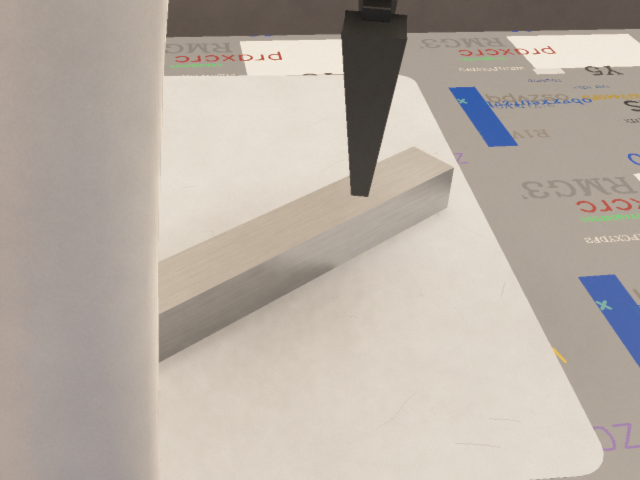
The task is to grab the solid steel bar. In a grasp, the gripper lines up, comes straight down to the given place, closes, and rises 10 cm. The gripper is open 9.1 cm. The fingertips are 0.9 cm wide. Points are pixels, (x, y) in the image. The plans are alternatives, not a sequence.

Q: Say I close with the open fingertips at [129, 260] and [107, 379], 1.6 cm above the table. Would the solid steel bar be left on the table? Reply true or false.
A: true

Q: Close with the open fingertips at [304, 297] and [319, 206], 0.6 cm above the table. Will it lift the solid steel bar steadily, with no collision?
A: No
